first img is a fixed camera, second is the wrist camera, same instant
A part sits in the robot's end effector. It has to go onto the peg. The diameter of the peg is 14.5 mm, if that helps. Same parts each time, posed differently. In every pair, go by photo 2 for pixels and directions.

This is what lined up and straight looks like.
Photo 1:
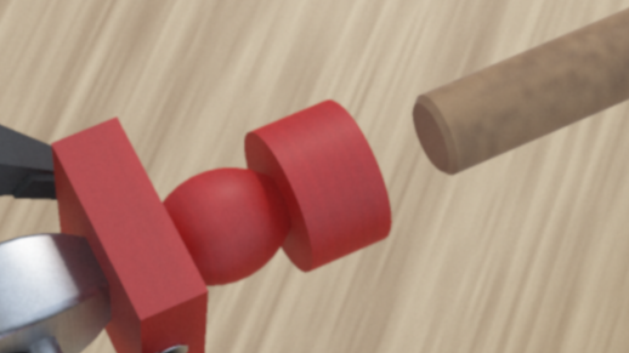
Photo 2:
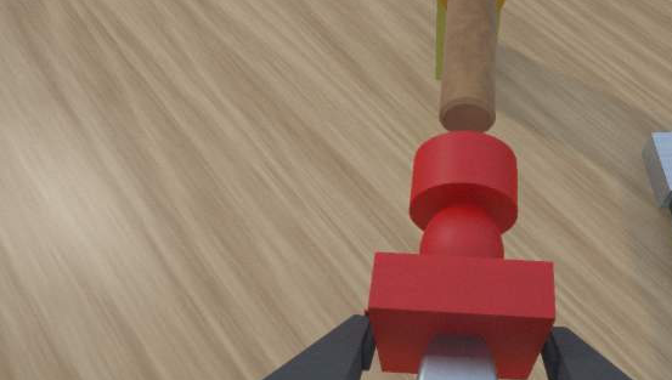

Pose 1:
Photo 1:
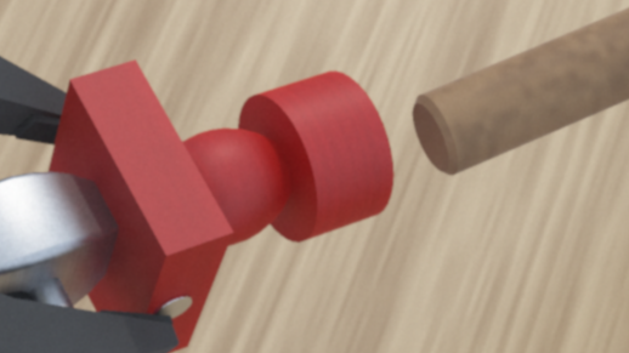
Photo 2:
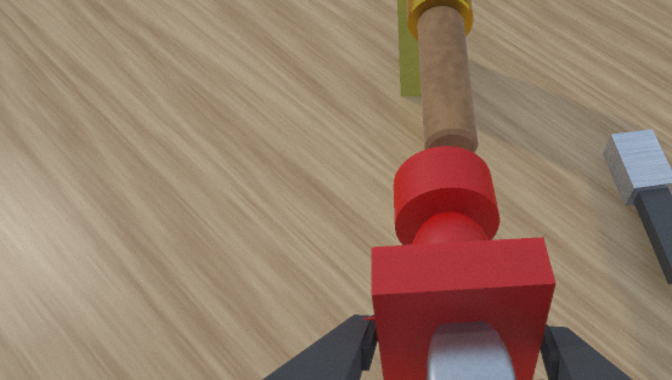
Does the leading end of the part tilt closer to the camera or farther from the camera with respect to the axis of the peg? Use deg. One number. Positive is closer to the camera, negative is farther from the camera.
-11.4
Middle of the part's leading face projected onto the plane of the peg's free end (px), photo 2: [439, 143]
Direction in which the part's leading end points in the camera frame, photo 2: [-0.08, -0.73, 0.68]

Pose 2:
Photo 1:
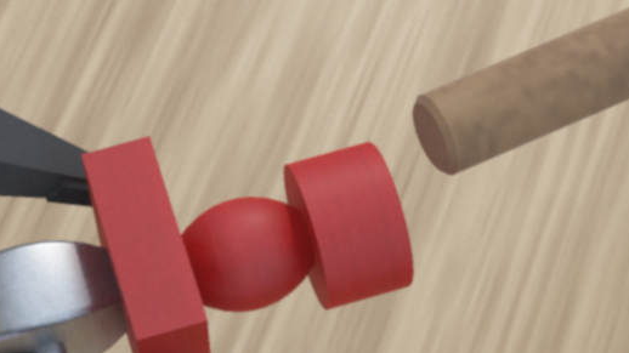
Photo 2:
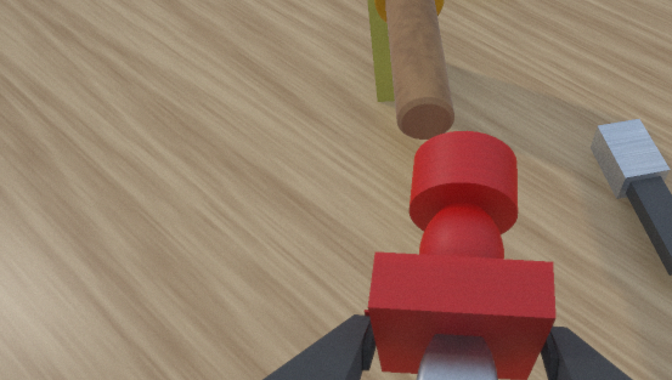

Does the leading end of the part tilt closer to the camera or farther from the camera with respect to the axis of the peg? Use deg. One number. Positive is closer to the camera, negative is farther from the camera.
2.3
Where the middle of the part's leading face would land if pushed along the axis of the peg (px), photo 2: [459, 129]
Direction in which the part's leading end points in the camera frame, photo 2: [0.06, -0.85, 0.52]

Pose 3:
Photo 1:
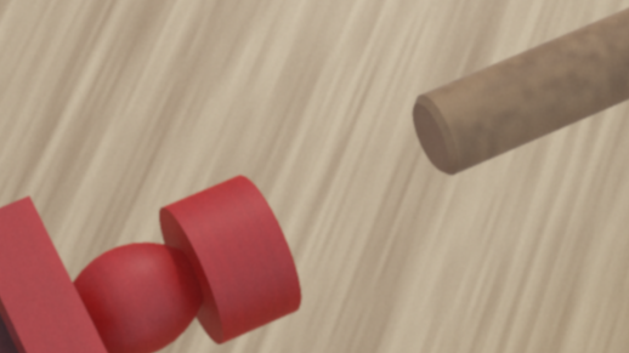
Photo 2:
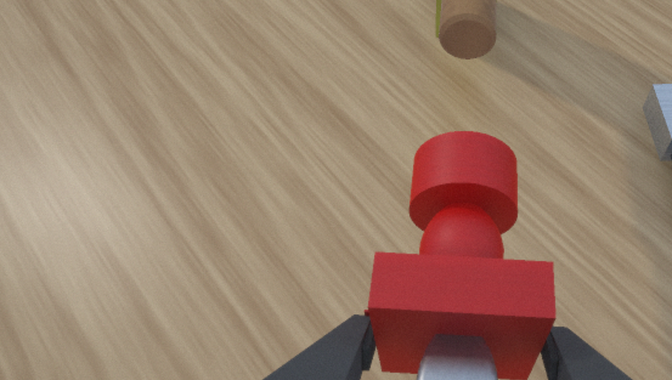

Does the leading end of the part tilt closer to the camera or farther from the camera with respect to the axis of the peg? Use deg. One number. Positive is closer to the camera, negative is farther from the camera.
0.0
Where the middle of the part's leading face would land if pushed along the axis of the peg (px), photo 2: [468, 75]
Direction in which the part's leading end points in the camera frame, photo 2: [0.06, -0.85, 0.52]

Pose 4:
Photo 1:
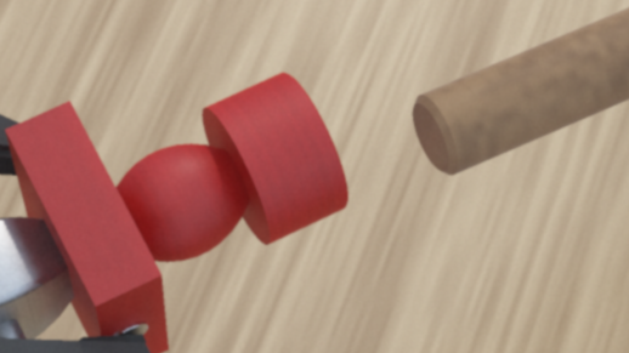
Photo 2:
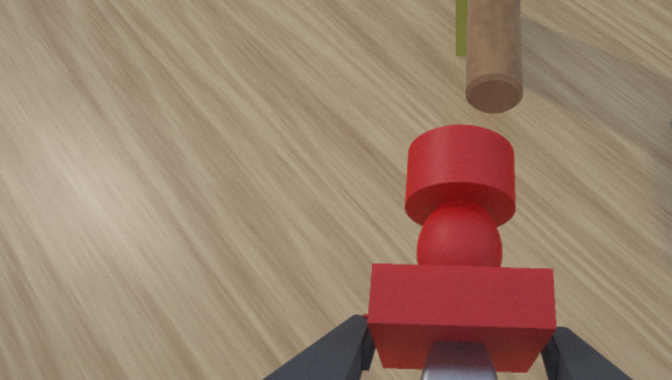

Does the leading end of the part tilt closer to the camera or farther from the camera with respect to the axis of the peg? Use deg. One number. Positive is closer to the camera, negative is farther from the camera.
3.4
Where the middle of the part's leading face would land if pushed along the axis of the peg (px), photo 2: [462, 97]
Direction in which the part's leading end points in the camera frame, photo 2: [0.03, -0.90, 0.44]
